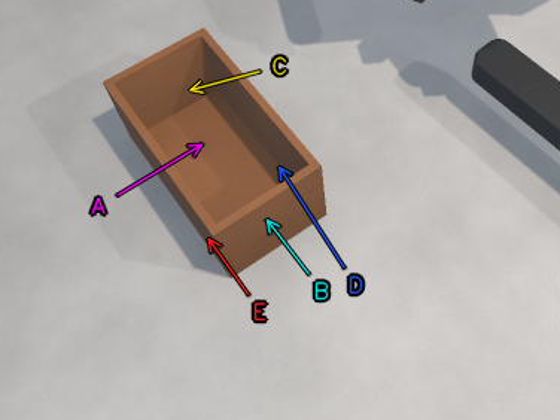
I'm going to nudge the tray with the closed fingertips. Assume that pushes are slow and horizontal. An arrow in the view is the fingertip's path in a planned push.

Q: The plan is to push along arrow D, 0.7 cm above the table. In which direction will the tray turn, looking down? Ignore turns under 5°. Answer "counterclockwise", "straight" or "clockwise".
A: counterclockwise
